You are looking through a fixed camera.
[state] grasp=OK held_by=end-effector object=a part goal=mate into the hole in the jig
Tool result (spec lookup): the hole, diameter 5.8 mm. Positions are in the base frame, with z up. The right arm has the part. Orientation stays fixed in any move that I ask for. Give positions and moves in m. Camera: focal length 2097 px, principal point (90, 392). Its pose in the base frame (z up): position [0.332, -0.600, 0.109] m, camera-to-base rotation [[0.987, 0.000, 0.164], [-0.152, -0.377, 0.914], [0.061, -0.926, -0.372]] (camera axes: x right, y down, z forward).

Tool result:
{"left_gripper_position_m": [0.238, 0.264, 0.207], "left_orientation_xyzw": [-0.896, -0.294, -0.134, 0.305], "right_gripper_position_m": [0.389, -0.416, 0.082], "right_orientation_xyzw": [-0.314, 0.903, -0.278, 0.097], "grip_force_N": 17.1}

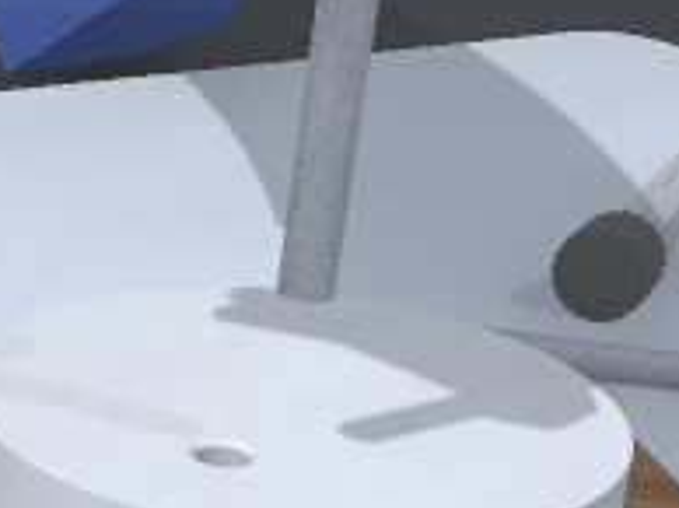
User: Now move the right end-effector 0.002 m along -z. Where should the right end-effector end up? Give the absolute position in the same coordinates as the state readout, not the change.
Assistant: [0.389, -0.416, 0.080]
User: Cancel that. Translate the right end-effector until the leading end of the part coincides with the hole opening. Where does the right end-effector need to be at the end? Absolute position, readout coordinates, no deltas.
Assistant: [0.382, -0.417, 0.066]
